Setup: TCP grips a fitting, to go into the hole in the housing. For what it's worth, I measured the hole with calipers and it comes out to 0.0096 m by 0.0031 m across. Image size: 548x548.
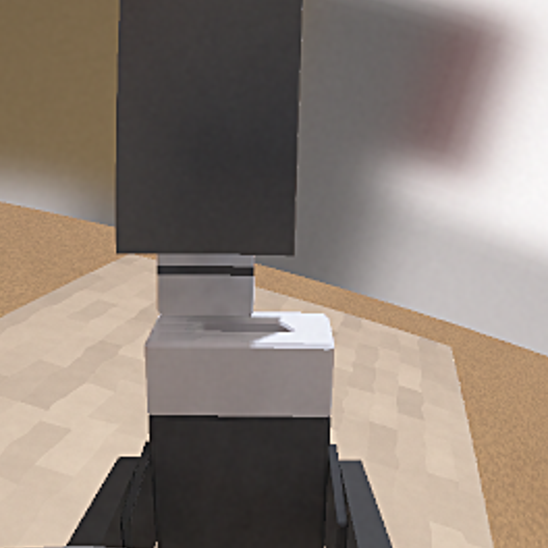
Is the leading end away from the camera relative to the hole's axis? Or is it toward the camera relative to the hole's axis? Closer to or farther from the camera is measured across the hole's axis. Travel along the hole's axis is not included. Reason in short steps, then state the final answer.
Leading end at (206, 313), hole at (241, 326)
Gap along the axis ≈ 0.5 mm
Pushed straight in, it lands at (206, 318)
Its miss has a component of 7.9 px away from the camera
Scale that way ≈ 3.04 px/mm
Offset = 7.9 / 3.04 = 2.6 mm
So: Away
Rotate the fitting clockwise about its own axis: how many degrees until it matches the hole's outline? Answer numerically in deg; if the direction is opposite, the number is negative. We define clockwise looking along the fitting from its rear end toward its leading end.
-1
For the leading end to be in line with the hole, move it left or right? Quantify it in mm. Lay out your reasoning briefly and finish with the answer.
Leading end at (206, 313), hole at (241, 326)
Gap along the axis ≈ 0.5 mm
Pushed straight in, it lands at (206, 318)
Its miss has a component of 34.7 px left
Scale that way ≈ 10.6 px/mm
Offset = 34.7 / 10.6 = 3.3 mm
So: 3.3 mm right
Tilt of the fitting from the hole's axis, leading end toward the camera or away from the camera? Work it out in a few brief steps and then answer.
If it were straight, the fitting would be seen about 74° from end-on
It's seen about 81° from end-on
Its rear end leans 81 - 74 = 7° away from the camera, so its leading end points toward the camera
So: Toward
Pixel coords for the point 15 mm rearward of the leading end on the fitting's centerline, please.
(208, 157)
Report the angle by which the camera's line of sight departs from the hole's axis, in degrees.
73
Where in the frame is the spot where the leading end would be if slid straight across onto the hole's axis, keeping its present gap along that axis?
(241, 320)
